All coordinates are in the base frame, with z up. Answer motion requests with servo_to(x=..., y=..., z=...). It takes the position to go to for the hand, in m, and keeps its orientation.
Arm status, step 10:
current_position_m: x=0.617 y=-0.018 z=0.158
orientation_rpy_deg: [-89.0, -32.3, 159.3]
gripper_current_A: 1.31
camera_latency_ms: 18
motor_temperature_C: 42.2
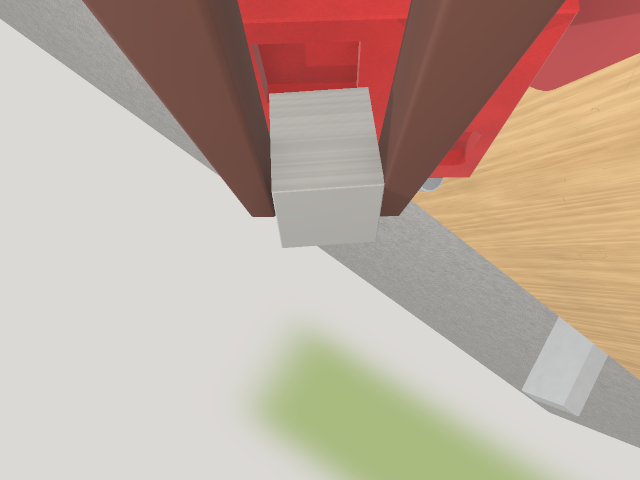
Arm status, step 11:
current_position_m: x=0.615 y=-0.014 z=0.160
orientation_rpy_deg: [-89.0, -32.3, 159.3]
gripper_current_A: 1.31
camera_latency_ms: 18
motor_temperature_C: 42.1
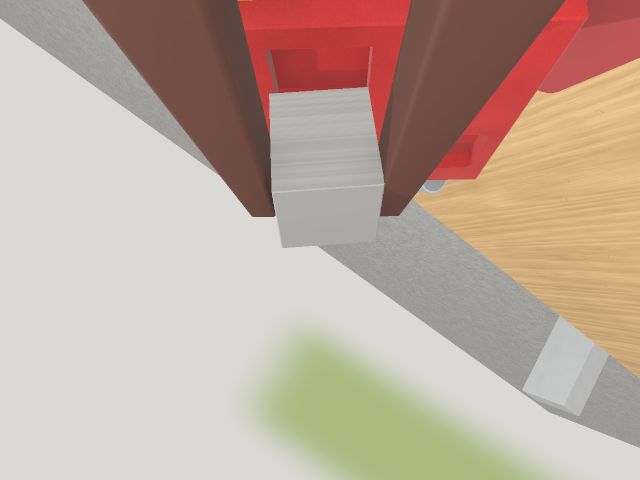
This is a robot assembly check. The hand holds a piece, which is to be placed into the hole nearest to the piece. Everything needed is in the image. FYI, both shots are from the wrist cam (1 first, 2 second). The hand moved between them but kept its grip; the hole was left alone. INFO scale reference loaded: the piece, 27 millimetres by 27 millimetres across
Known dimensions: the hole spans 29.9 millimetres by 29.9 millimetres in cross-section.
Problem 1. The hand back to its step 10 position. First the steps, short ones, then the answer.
Now at x=0.615 y=-0.014 z=0.160
Move by x=0.002 y=-0.004 z=-0.002
x: 0.615 + 0.002 = 0.617
y: -0.014 - 0.004 = -0.018
z: 0.160 - 0.002 = 0.158
Answer: servo_to(x=0.617, y=-0.018, z=0.158)

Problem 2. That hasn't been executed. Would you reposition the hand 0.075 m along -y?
servo_to(x=0.615, y=-0.089, z=0.160)

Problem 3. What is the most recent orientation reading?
[-89.0, -32.3, 159.3]
